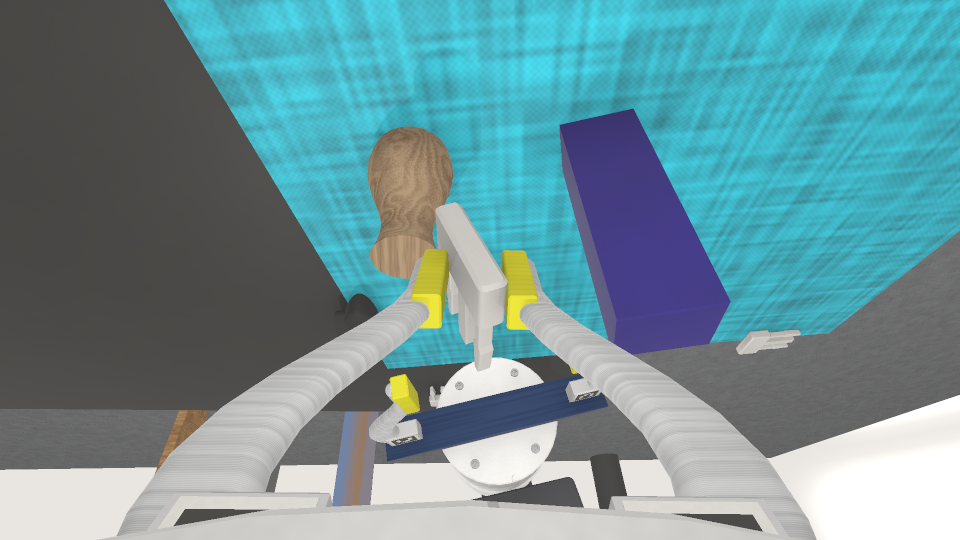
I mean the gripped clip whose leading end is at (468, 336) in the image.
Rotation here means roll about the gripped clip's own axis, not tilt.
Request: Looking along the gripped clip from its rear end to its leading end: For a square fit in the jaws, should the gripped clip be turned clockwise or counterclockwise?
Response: clockwise
